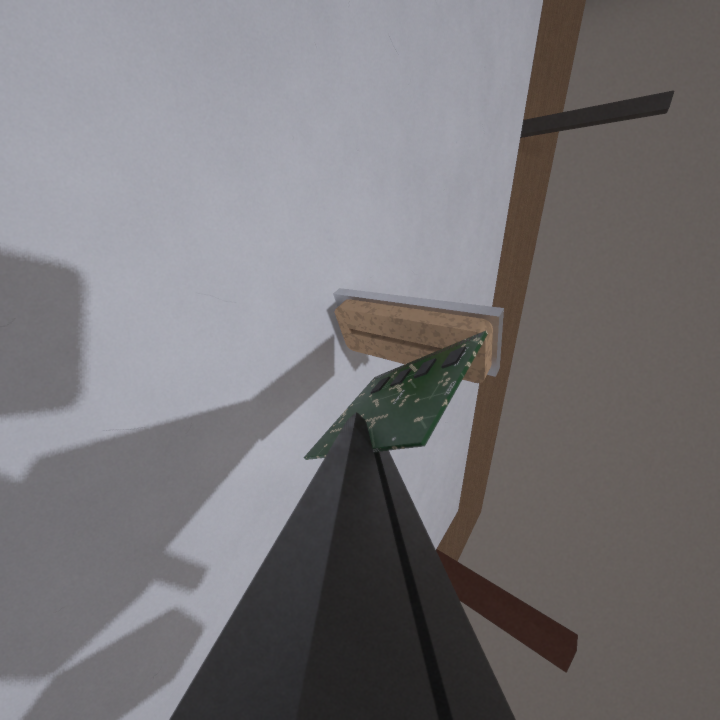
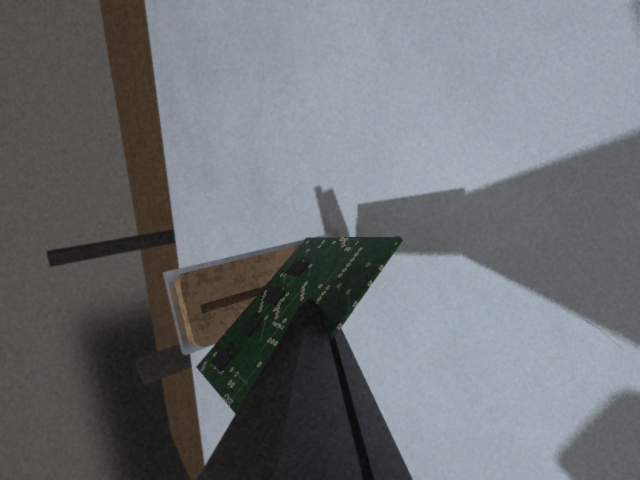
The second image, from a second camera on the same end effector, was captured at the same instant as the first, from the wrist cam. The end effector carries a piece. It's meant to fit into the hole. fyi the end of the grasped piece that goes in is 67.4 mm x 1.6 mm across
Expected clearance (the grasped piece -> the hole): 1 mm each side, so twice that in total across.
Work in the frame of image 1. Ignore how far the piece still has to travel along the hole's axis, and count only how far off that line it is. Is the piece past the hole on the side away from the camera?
No
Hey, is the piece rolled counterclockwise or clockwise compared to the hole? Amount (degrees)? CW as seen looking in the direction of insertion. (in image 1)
34° counterclockwise
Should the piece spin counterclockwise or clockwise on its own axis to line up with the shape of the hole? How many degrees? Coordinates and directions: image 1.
34° clockwise
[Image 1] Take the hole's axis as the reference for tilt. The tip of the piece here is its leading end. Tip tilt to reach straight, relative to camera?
8° toward the camera.
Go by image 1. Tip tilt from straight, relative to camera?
8° away from the camera.
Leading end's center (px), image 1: (421, 359)
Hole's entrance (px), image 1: (403, 342)
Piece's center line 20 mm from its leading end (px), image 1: (401, 385)
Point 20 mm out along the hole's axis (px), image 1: (382, 368)
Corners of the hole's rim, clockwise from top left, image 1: (348, 328), (472, 354), (472, 360), (350, 333)
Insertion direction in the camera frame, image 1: [0.55, -0.65, 0.53]
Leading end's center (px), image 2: (256, 297)
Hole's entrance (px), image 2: (277, 286)
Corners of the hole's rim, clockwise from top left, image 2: (200, 304), (336, 264), (337, 271), (202, 313)
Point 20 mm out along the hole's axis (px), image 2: (299, 284)
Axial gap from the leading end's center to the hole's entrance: 9.2 mm
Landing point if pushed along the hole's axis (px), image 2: (248, 298)
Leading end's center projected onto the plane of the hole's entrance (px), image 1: (429, 346)
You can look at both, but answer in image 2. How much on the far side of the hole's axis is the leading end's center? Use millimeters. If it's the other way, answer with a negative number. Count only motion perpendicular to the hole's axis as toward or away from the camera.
-14.0
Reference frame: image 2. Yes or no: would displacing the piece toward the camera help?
No
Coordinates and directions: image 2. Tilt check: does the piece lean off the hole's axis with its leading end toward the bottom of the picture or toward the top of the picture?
Up
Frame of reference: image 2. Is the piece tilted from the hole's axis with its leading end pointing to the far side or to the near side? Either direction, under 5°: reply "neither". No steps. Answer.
neither
